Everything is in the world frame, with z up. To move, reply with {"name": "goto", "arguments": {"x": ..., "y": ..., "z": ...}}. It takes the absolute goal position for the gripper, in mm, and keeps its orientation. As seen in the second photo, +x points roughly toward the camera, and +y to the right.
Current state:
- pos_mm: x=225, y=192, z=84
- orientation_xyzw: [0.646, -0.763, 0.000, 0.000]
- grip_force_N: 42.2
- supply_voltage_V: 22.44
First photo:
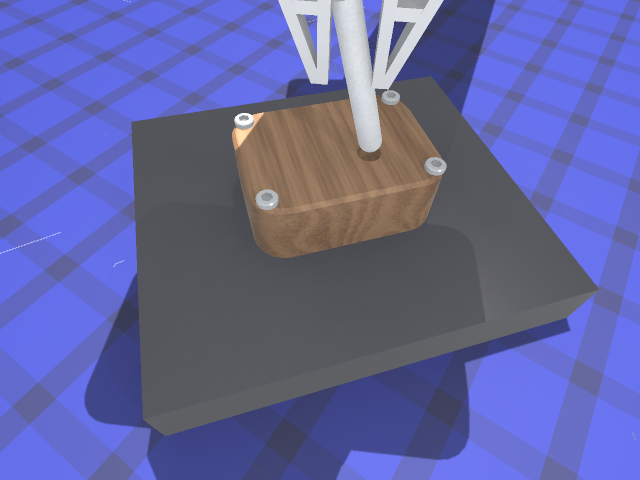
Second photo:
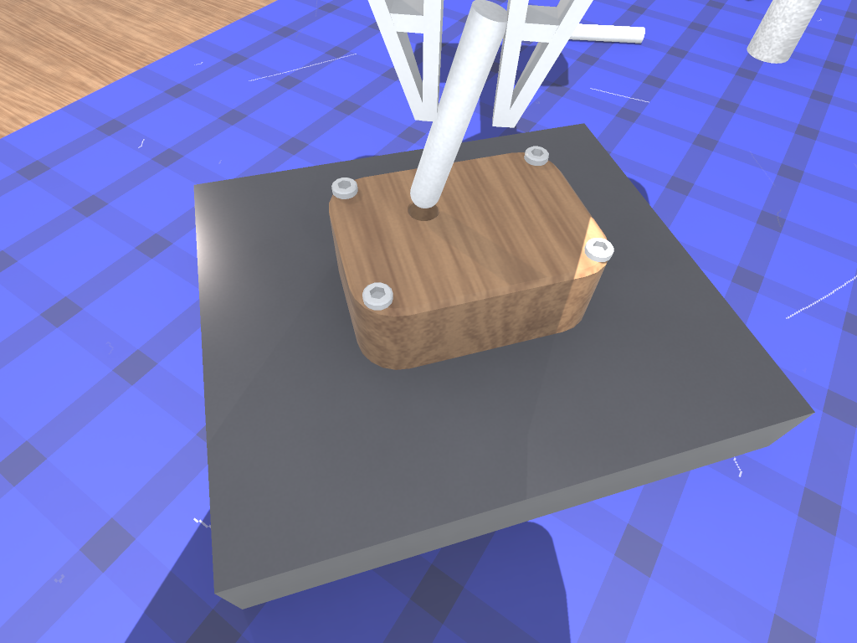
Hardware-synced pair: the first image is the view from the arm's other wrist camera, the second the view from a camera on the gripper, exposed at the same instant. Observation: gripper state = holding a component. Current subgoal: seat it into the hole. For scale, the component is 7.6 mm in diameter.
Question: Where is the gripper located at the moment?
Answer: x=225, y=192, z=84
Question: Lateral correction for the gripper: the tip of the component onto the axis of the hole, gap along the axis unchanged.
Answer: {"name": "goto", "arguments": {"x": 225, "y": 193, "z": 84}}
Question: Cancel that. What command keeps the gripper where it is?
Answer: {"name": "goto", "arguments": {"x": 225, "y": 192, "z": 84}}
